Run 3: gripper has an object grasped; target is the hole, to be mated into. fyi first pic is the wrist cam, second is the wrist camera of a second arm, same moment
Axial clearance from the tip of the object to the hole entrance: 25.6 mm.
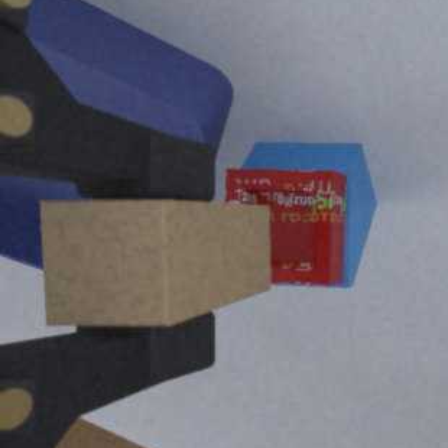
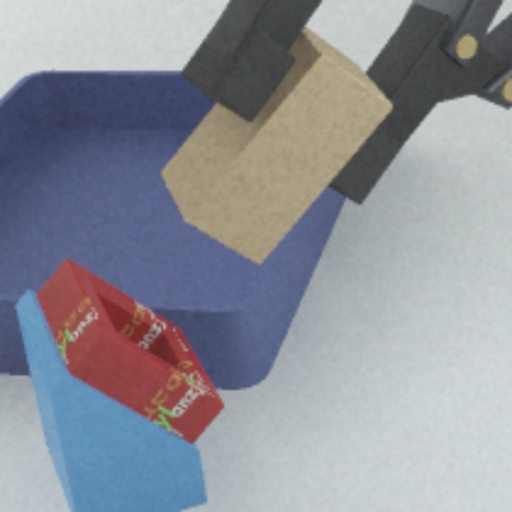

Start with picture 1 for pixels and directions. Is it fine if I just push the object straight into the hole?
No. Tilt the object's tail end 3° toward the top of the picture and 5° to the far side, pivoting on its tip. Move the object 5.8 mm toward the top of the picture and 1.5 mm to the far side. Then push it straight in.
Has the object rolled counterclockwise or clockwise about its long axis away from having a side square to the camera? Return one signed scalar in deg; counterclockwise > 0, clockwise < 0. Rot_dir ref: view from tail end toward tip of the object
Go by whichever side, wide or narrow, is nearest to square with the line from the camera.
-7
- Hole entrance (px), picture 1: (277, 226)
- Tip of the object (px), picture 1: (229, 247)
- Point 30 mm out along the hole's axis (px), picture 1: (212, 220)
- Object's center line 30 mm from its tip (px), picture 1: (143, 258)
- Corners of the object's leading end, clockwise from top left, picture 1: (186, 205), (269, 205), (271, 289), (189, 289)
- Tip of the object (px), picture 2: (209, 219)
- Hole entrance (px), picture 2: (145, 329)
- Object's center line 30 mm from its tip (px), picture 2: (308, 98)
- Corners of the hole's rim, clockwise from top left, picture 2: (95, 282), (168, 328), (196, 378), (119, 331)
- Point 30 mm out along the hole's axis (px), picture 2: (242, 213)
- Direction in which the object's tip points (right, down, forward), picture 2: [-0.63, 0.74, 0.22]
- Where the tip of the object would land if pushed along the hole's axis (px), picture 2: (125, 319)
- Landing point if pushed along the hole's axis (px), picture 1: (281, 247)
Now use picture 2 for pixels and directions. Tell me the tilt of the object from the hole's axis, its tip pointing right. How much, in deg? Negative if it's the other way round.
0
